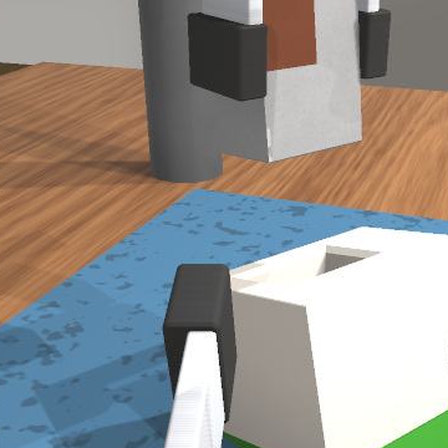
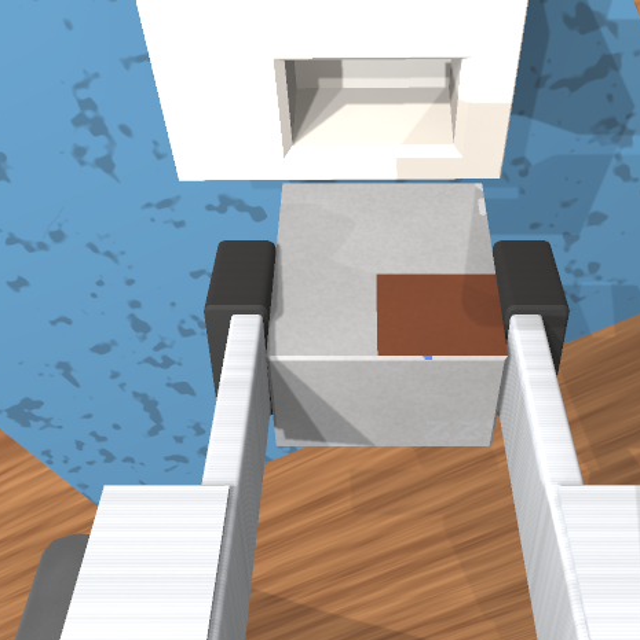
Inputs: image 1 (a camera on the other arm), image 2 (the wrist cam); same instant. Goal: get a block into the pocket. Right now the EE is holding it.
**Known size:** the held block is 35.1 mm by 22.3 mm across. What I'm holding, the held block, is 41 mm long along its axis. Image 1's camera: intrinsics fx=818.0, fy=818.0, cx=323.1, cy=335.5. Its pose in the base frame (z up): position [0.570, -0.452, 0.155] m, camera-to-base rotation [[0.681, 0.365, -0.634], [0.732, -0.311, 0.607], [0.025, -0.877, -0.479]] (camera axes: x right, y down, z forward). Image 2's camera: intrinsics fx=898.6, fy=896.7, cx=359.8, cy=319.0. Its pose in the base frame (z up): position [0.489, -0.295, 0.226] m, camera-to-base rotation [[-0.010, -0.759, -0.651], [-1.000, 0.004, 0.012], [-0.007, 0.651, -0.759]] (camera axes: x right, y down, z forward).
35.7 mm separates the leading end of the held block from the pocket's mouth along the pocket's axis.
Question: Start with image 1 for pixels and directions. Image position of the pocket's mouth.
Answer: [307, 264]

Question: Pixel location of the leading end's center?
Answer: [292, 147]

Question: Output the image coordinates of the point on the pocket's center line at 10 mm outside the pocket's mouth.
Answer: [303, 232]

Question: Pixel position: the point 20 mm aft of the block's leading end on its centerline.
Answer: [287, 76]

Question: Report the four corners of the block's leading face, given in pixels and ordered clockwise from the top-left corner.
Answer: [223, 153], [311, 134], [359, 141], [269, 163]

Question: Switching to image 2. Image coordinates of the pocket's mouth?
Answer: [373, 110]

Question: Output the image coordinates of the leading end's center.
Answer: [381, 229]

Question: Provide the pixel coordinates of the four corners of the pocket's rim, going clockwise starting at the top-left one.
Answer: [283, 66], [462, 65], [454, 151], [292, 151]

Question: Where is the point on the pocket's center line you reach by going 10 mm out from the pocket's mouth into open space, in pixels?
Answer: [373, 143]

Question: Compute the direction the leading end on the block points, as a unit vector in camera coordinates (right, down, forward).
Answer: [0.00, -0.72, 0.69]

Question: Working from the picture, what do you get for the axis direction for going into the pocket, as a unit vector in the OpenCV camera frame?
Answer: [0.00, -0.80, 0.60]

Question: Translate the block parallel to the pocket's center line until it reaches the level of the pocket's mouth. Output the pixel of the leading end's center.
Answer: [379, 103]

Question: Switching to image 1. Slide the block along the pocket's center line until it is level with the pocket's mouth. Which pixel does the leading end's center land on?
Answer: [308, 266]

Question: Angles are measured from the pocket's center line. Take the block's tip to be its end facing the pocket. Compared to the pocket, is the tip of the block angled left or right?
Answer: Left.

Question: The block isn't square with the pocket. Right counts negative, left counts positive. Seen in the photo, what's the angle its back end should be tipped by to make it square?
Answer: 4°

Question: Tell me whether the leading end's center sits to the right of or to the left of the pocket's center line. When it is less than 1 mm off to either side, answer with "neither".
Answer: neither

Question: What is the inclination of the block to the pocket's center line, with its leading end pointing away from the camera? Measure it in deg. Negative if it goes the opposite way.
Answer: +6

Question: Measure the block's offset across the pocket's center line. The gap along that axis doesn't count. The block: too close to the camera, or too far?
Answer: Too close

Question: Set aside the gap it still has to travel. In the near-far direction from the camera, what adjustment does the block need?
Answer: Move it farther from the camera.

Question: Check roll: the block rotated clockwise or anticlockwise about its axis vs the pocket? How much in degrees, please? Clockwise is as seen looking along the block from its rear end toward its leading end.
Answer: 1° clockwise

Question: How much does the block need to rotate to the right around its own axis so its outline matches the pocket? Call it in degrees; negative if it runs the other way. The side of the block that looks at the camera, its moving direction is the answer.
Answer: +1

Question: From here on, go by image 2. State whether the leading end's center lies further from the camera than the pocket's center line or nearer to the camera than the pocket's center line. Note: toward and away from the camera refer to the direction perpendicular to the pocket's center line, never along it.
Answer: Nearer

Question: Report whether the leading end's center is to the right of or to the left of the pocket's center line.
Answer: Right

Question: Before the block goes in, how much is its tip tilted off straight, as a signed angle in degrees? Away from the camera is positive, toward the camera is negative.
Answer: +7°
